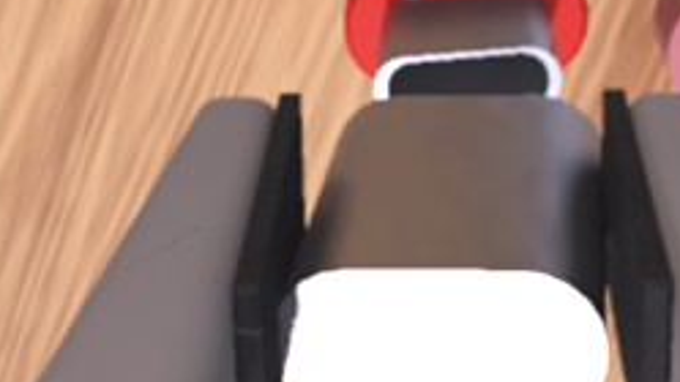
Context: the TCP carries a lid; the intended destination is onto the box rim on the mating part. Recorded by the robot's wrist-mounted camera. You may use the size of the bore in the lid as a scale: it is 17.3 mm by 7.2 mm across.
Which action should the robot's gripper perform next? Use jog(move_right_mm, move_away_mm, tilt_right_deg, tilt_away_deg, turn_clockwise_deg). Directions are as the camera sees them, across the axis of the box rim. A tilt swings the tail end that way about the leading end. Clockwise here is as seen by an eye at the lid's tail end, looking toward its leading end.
jog(0.0, -0.4, 6, -1, -1)
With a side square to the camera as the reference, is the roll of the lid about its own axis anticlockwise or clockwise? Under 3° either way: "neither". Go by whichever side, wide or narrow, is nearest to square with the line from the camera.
Anticlockwise
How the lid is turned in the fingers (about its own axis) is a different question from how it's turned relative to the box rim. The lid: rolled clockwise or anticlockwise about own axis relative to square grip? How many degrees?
3° anticlockwise
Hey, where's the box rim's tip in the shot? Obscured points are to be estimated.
[468, 85]
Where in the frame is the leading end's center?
[470, 157]
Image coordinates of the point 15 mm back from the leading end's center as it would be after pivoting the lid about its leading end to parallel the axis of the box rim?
[473, 274]
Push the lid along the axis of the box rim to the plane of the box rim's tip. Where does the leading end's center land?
[468, 89]
